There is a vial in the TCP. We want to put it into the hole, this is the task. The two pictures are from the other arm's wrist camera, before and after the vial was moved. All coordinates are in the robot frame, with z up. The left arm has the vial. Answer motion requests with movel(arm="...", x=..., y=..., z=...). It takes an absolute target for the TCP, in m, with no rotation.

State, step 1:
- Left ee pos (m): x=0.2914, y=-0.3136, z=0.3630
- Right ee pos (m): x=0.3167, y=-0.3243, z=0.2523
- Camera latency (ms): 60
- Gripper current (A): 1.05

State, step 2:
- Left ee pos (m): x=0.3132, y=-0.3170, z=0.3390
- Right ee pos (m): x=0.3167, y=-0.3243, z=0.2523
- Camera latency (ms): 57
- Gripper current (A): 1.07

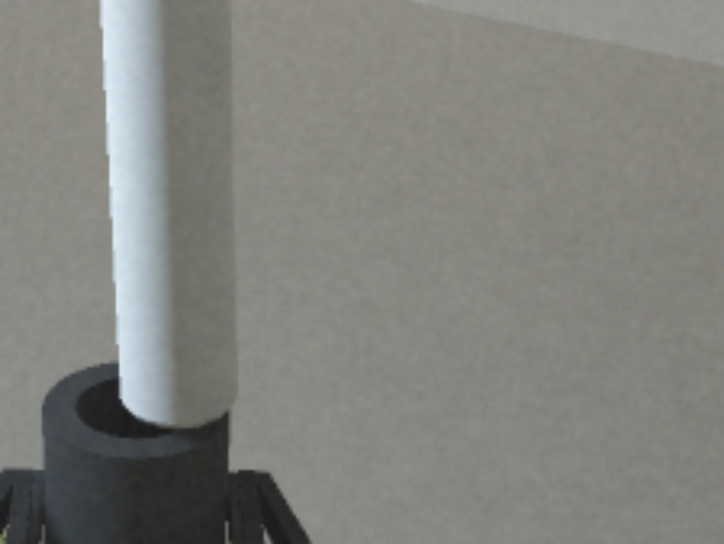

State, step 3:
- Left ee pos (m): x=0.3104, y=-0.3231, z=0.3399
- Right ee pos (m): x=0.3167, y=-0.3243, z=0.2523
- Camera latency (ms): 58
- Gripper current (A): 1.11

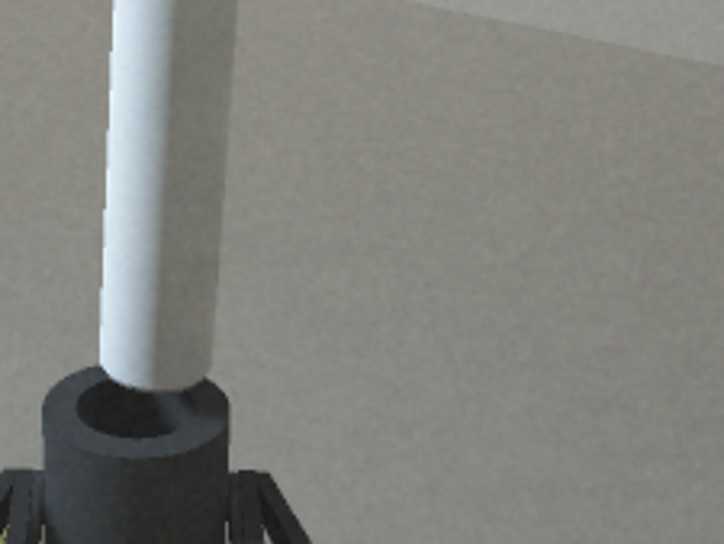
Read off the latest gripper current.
1.11 A
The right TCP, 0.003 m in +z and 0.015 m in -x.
movel(arm="right", x=0.3017, y=-0.3243, z=0.2553)
